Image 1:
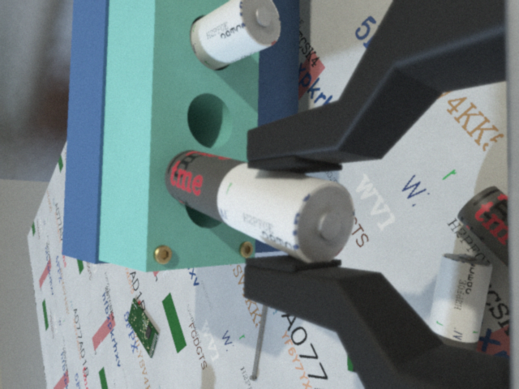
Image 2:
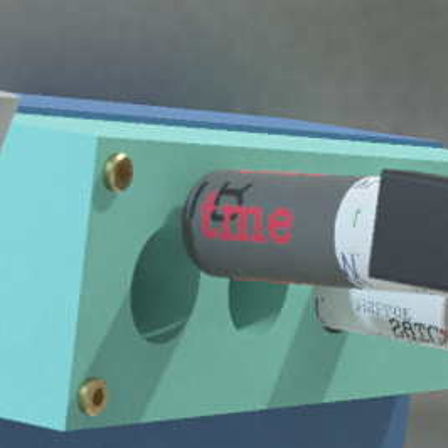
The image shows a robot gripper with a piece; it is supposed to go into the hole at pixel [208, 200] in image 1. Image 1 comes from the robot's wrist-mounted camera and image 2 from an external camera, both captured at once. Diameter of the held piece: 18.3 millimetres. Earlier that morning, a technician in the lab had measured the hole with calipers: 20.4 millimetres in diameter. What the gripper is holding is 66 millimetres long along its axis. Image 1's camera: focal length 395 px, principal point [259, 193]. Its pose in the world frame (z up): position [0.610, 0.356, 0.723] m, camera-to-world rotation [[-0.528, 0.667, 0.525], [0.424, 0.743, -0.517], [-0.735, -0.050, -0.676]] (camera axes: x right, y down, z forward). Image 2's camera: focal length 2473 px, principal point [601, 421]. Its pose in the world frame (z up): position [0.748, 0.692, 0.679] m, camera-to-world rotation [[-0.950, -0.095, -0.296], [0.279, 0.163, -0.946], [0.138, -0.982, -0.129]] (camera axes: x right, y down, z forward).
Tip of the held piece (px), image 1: [189, 176]
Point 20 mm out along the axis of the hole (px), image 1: [244, 199]
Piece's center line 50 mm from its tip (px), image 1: [282, 208]
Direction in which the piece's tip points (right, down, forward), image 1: [-0.58, -0.19, 0.79]
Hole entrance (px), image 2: [166, 284]
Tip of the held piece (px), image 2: [219, 223]
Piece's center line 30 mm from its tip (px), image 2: [350, 232]
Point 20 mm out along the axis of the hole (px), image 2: [267, 303]
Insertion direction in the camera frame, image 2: [-0.90, -0.18, 0.39]
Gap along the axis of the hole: 4.0 mm
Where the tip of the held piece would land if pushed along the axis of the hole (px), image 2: [199, 220]
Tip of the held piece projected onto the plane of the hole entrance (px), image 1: [183, 177]
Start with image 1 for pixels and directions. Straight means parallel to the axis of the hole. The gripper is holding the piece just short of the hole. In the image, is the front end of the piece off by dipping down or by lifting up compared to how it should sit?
up
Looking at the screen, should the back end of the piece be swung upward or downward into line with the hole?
upward
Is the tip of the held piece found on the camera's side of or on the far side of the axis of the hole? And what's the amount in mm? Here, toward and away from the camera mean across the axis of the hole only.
Camera's side, 10.1 mm
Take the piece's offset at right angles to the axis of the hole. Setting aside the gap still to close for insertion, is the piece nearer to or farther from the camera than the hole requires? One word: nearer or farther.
nearer
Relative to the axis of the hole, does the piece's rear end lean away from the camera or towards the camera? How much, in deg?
Towards, 7°
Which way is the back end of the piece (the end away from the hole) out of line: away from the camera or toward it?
Toward it
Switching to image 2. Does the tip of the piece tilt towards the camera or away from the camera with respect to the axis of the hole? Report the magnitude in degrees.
Away, 13°
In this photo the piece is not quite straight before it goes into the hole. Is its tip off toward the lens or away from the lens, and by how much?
Away from the lens, 13°
